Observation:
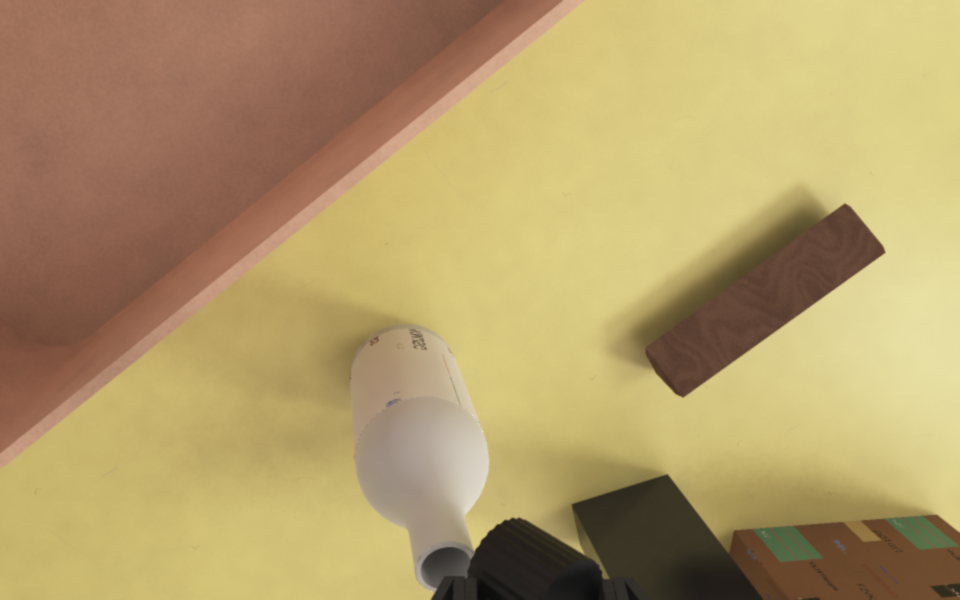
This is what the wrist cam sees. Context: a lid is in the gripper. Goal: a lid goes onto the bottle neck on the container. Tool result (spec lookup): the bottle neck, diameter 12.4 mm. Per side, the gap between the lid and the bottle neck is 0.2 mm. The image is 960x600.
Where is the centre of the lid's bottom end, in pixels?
[502, 562]
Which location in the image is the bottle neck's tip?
[446, 568]
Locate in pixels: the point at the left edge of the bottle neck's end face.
[415, 577]
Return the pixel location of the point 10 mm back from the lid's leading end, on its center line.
[540, 589]
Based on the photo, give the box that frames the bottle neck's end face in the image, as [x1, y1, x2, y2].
[415, 542, 476, 593]
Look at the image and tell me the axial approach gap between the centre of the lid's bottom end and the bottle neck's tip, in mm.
7 mm
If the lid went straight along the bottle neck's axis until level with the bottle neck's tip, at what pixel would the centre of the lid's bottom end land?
[494, 538]
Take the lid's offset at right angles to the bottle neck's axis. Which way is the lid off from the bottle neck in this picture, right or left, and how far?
Right, 11 mm
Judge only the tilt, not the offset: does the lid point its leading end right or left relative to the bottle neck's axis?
Left
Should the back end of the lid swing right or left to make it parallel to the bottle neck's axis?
Left
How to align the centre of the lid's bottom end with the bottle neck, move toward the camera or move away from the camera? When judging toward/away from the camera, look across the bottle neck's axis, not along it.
Away
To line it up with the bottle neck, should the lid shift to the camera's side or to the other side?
the other side
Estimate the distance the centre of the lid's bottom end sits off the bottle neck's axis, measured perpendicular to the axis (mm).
11 mm
